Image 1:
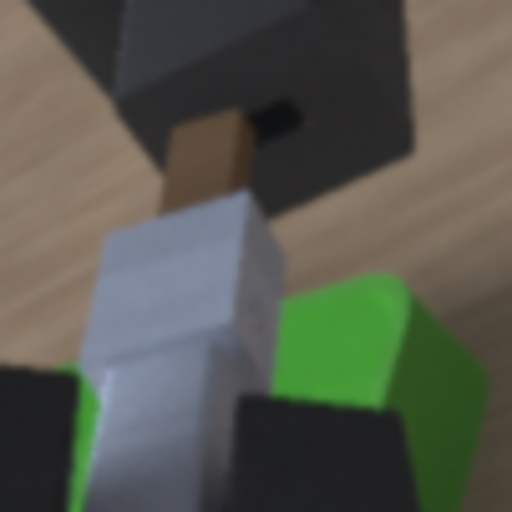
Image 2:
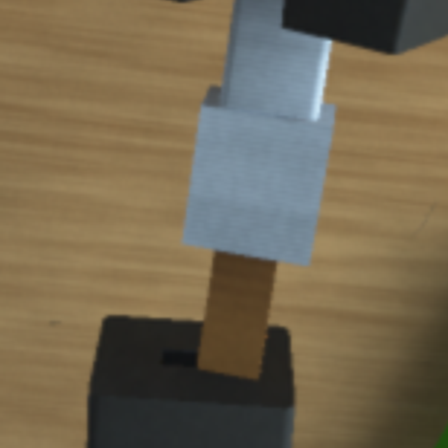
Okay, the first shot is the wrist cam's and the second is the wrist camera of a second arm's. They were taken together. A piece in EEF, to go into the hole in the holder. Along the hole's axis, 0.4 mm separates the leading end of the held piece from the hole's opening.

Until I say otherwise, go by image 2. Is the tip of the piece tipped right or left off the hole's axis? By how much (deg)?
Left, 4.2 degrees
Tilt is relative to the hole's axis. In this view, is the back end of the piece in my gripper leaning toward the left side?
No
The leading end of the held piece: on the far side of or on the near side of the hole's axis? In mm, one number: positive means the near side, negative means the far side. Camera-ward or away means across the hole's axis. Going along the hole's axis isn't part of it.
2
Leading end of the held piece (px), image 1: (214, 130)
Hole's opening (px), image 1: (264, 127)
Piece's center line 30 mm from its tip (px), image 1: (163, 455)
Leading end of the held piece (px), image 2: (228, 367)
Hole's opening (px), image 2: (193, 358)
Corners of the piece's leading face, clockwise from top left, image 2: (200, 355), (260, 366), (258, 380), (196, 368)
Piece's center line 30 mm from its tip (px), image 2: (281, 31)
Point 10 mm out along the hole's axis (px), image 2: (200, 254)
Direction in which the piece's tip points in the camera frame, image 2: [-0.12, 0.94, 0.32]
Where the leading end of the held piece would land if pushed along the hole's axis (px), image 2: (228, 371)
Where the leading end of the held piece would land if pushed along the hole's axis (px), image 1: (214, 127)
